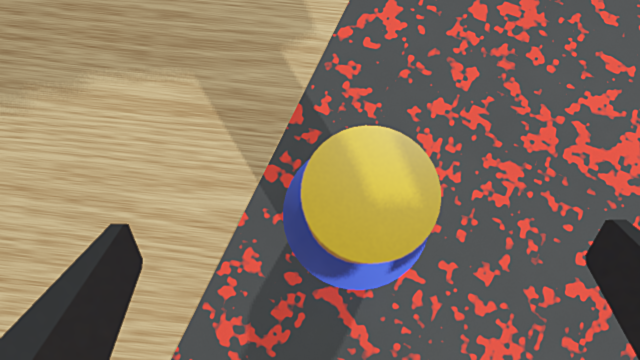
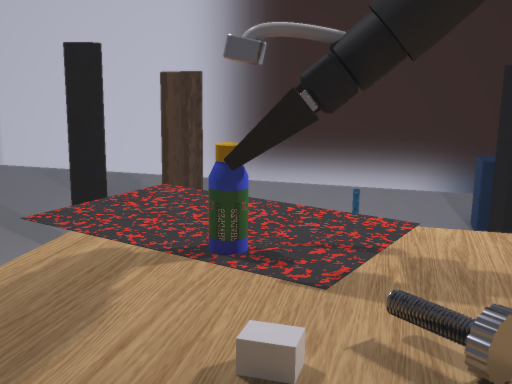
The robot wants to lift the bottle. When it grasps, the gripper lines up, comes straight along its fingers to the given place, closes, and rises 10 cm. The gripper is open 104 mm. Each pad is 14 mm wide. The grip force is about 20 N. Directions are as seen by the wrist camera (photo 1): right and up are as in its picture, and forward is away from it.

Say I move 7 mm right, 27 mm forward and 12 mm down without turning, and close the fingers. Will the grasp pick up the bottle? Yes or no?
No
